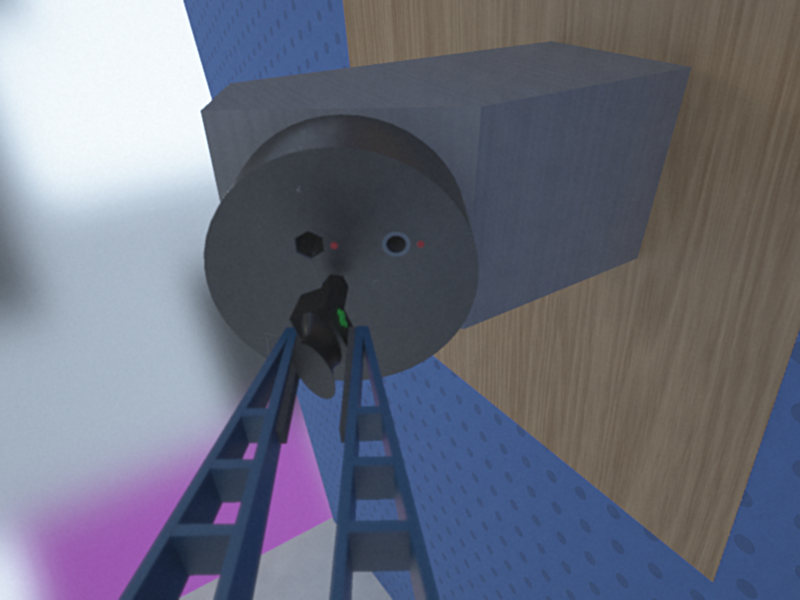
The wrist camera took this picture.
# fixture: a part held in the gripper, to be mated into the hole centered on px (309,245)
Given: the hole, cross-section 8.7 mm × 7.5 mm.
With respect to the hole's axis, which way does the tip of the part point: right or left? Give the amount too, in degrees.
2 deg right
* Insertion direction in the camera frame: [-0.01, -0.57, 0.82]
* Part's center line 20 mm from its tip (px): (326, 322)
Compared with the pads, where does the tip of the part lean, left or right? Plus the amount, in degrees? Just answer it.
2 deg right
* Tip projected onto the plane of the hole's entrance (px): (337, 275)
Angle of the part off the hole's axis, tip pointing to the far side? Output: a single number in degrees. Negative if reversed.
3
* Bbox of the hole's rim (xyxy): [295, 232, 323, 258]
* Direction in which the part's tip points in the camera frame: [0.02, -0.51, 0.86]
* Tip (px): (335, 284)
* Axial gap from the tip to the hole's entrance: 4.6 mm
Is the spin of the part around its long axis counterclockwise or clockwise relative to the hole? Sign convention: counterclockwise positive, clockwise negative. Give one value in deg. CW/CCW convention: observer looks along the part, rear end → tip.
21
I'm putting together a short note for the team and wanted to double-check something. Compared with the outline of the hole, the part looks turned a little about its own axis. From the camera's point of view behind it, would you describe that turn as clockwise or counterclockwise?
Counterclockwise
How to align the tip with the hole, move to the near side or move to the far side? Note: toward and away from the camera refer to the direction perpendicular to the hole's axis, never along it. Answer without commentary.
Near side
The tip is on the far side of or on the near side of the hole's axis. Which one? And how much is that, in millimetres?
8.0 mm to the far side
